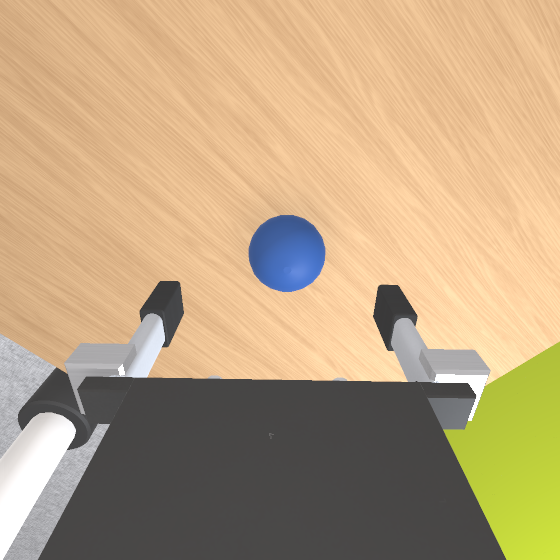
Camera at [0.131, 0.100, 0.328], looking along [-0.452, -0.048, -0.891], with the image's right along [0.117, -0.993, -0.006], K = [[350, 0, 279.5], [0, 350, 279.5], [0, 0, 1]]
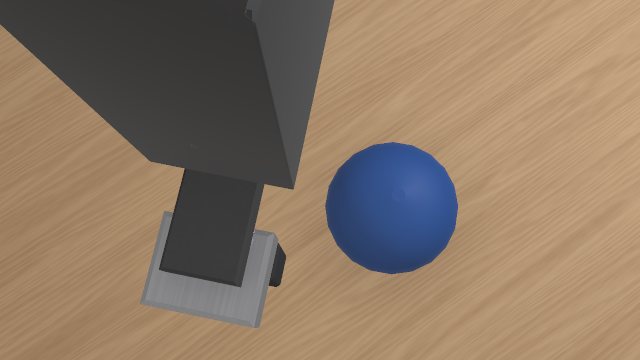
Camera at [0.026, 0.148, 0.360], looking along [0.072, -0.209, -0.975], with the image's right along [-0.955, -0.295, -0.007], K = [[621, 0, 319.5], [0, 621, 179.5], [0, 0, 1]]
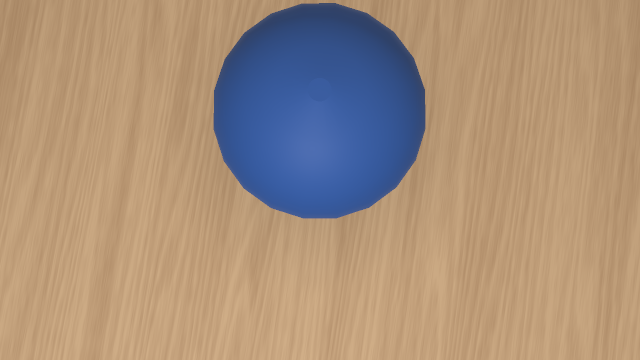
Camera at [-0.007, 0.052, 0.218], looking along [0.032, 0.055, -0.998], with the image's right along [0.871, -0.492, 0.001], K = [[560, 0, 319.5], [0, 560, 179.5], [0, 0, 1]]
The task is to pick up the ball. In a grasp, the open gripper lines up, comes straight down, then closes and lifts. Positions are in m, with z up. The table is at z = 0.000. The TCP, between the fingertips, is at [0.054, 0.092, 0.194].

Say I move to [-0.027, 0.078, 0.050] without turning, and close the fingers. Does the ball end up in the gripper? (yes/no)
no

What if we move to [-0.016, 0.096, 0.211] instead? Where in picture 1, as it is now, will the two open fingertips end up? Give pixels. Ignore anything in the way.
[168, 438] and [342, 440]

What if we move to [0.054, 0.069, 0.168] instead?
[241, 276] and [407, 279]
